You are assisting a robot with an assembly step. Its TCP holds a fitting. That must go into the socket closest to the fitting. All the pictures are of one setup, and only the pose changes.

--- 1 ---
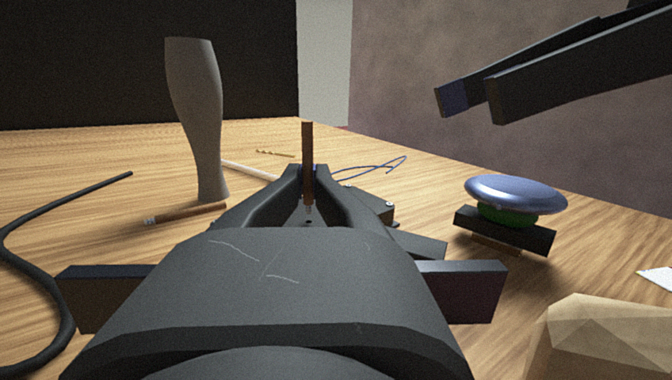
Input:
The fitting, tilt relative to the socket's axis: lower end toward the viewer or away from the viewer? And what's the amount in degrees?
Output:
0°

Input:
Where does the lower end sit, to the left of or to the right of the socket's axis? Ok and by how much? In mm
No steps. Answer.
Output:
0.0 mm

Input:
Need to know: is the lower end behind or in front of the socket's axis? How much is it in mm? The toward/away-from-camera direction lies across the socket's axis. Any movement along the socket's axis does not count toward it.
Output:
0.0 mm

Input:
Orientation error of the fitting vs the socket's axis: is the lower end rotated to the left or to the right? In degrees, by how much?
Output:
0°

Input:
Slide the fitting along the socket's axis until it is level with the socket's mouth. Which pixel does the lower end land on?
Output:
(308, 221)

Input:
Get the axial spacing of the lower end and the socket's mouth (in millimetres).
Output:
6.7

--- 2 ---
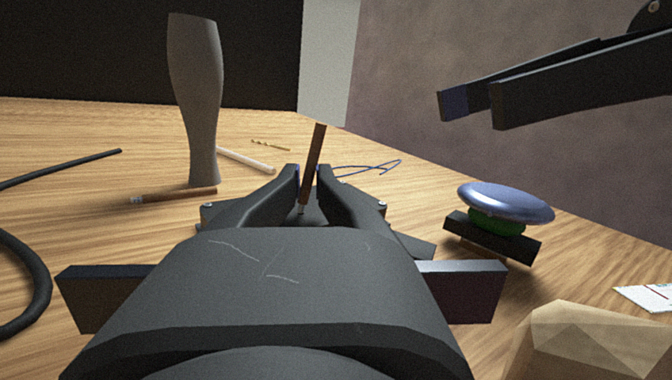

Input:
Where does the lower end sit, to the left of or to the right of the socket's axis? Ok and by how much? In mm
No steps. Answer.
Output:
0.5 mm left

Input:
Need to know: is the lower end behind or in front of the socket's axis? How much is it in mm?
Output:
0.9 mm in front

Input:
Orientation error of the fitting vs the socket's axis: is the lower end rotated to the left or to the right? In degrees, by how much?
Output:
8° left

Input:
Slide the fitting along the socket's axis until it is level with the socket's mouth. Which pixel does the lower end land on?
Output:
(299, 213)

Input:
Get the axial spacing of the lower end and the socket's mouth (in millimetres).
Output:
1.5

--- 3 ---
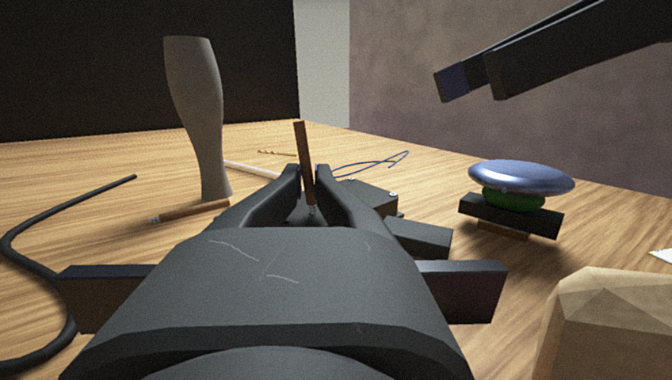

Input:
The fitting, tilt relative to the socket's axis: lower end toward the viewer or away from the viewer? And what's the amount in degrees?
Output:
2° toward

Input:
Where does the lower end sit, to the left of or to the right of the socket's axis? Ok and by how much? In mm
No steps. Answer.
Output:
1.0 mm right

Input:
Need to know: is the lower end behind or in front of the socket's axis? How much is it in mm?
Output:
2.3 mm in front

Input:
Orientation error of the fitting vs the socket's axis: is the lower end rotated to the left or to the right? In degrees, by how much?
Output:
6° right

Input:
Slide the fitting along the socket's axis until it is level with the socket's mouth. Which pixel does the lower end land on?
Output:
(313, 215)

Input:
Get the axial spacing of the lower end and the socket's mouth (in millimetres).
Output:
1.4
